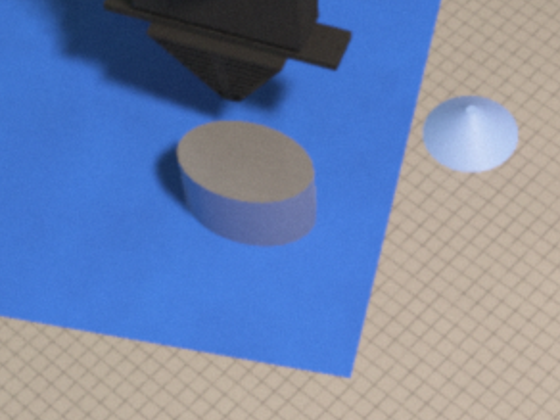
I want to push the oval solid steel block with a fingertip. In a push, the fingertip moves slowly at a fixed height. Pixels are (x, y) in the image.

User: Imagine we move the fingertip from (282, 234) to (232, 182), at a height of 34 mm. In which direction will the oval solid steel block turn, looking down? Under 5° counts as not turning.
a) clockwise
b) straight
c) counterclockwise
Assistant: a
